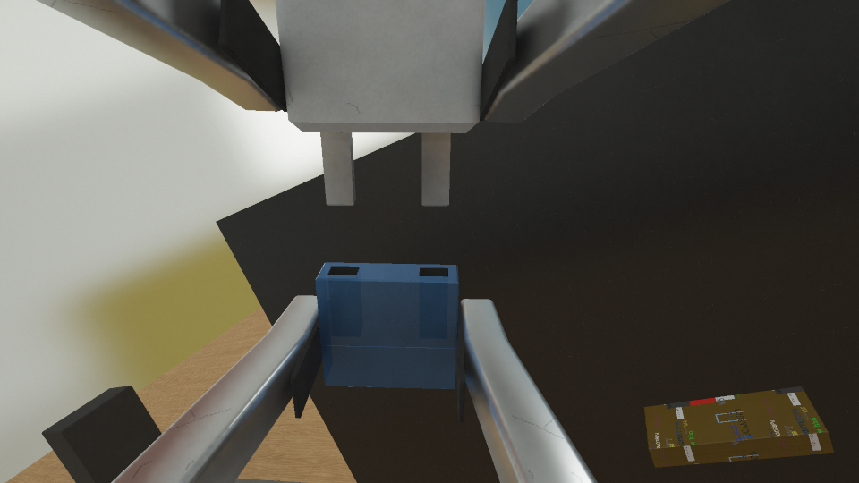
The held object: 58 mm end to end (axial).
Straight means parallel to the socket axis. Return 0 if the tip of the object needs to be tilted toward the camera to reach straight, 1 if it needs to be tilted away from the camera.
0
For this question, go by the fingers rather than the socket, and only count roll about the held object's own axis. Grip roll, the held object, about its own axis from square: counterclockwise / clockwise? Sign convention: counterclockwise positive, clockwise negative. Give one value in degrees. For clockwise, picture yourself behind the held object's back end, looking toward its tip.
0
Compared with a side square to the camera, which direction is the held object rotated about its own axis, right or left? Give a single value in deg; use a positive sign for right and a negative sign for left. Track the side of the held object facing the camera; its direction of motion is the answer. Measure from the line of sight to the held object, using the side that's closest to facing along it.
-4
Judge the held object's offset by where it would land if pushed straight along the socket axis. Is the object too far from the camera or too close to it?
Too far from the camera, by 2.0 mm.
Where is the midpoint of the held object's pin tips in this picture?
(388, 203)
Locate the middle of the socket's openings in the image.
(388, 271)
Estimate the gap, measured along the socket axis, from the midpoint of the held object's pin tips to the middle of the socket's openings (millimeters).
16.7
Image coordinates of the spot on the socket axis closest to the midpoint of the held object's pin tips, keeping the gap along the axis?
(387, 206)
